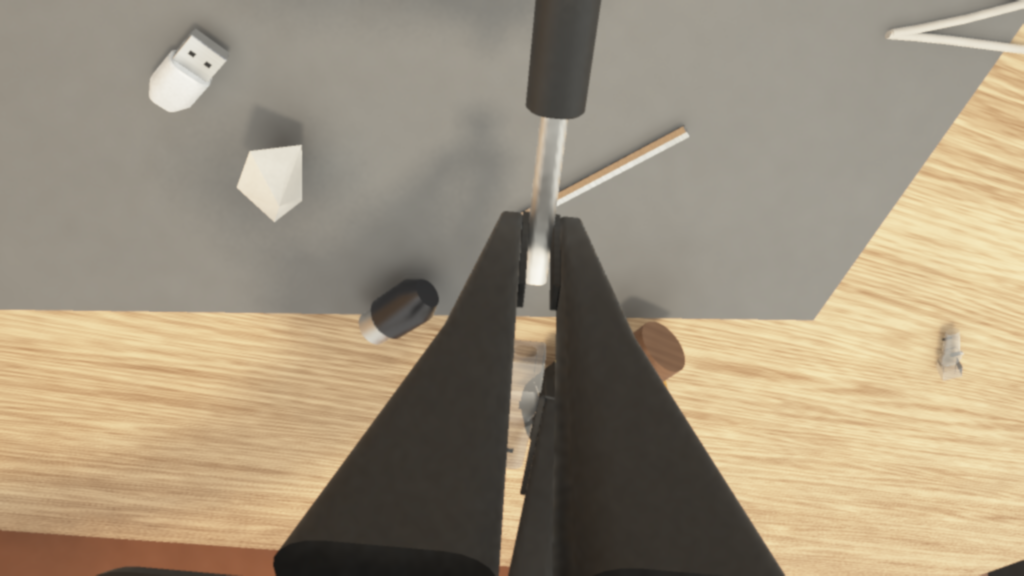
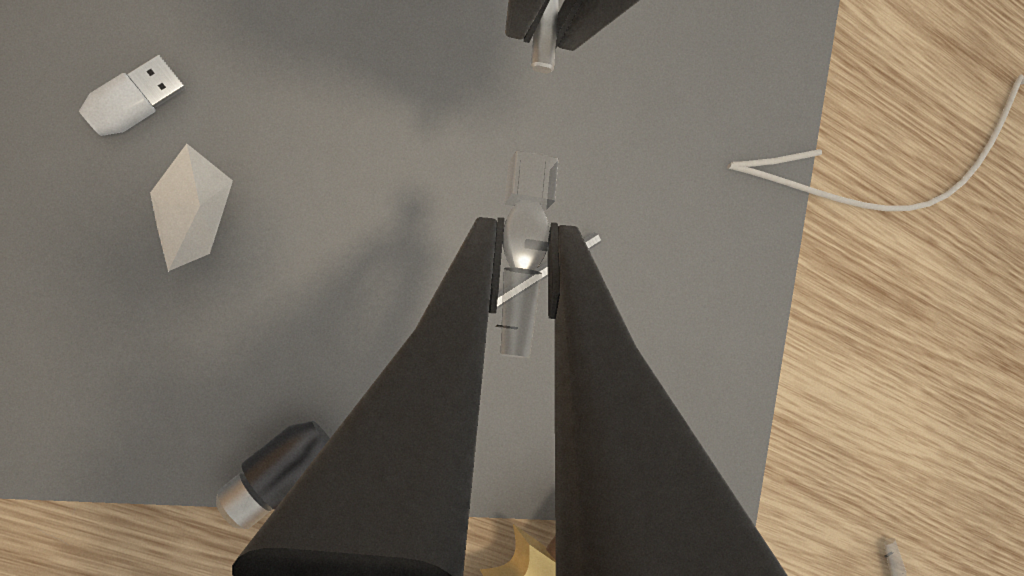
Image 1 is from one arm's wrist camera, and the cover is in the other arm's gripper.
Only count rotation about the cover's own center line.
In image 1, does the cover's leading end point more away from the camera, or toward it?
Toward

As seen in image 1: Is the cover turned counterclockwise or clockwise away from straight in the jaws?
Counterclockwise

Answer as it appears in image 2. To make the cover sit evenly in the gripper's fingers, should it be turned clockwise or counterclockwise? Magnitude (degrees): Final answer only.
Counterclockwise, 10°
